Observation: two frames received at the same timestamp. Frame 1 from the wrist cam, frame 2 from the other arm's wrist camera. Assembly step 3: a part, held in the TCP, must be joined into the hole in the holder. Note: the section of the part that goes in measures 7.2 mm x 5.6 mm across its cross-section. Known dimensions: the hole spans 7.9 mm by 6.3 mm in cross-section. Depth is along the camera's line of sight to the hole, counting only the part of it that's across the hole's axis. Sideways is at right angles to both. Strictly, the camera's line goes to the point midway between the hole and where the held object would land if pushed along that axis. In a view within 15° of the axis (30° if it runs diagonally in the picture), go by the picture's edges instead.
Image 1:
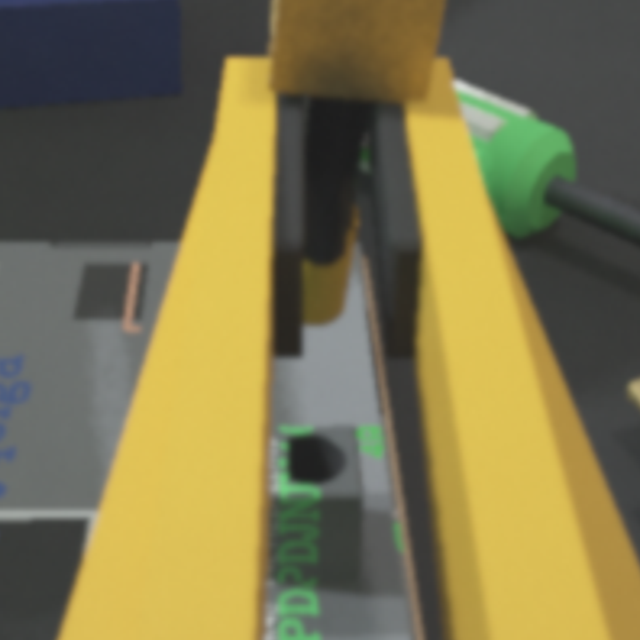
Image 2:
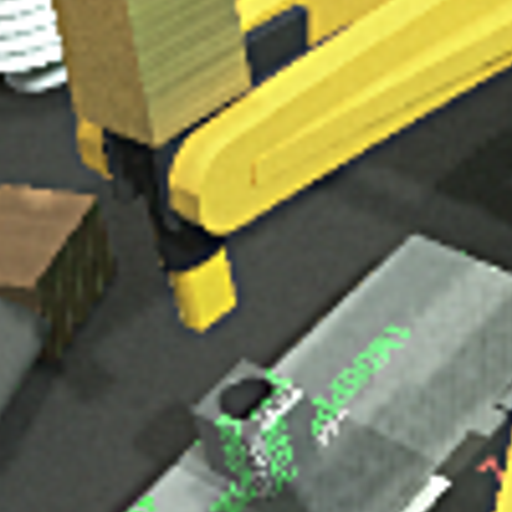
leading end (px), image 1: [311, 304]
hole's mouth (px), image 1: [309, 458]
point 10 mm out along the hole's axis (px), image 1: [312, 386]
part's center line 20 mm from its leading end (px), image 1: [333, 146]
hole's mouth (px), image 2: [247, 397]
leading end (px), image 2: [208, 312]
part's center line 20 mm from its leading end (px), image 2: [178, 175]
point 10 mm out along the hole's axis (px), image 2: [234, 344]
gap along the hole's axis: 18.4 mm
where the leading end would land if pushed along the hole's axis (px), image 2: [234, 412]
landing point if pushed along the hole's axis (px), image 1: [306, 439]

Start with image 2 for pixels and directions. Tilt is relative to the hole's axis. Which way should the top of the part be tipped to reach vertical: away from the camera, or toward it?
toward

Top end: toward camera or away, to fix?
toward

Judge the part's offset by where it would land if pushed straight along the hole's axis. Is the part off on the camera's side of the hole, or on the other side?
the camera's side

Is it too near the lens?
Yes

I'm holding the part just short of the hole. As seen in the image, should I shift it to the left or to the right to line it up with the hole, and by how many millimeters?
To the right, 2.2 mm

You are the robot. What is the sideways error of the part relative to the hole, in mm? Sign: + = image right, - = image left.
-2.2 mm
